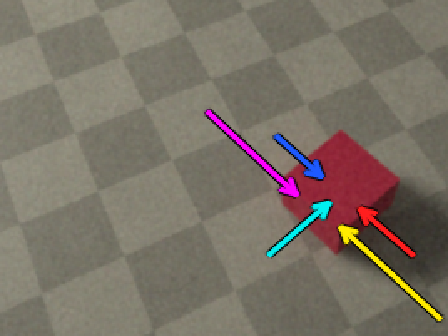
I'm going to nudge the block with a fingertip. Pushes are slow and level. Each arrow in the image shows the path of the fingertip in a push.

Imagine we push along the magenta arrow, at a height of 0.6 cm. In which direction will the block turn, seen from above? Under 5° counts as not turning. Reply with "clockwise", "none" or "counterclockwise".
counterclockwise
